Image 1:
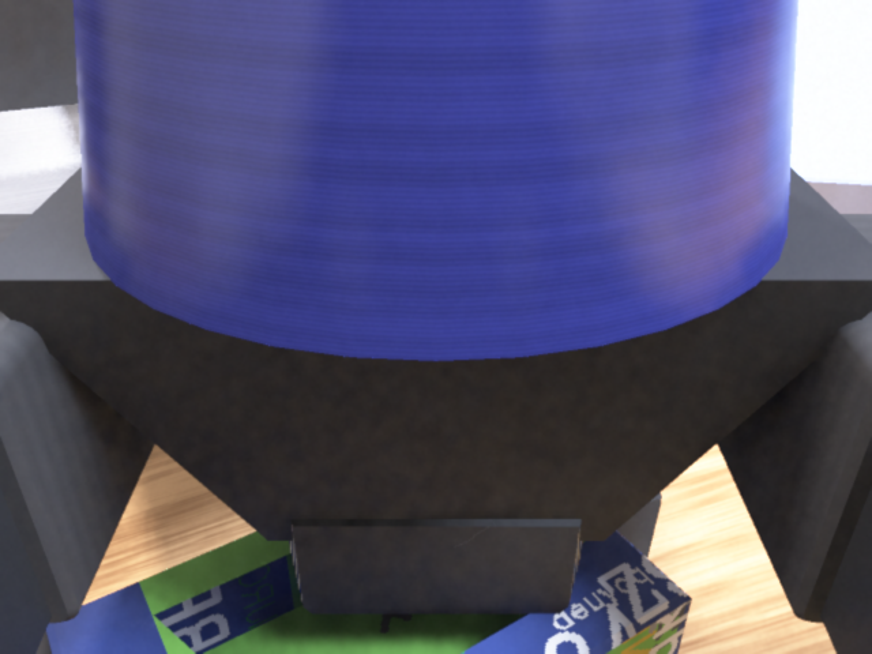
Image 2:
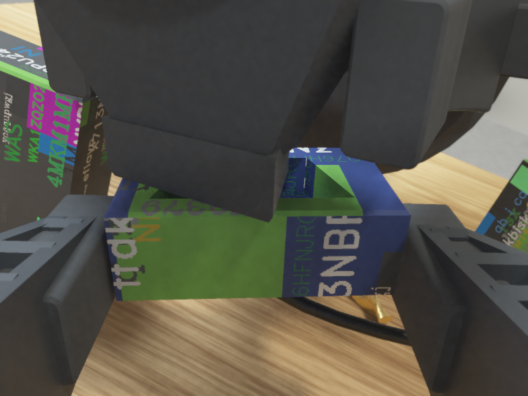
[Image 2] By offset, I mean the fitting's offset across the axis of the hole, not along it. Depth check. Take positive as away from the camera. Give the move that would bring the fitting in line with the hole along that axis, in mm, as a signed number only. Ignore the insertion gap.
+2.0
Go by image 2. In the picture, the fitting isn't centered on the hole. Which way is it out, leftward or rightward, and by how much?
Leftward, 6.7 mm
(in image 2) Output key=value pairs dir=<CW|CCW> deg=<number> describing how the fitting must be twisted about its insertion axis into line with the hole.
dir=CCW deg=33
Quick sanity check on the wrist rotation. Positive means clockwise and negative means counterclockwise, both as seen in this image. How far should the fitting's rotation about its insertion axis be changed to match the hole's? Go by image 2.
-33°
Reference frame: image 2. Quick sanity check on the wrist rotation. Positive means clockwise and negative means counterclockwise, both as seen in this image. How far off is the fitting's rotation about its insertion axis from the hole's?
33°
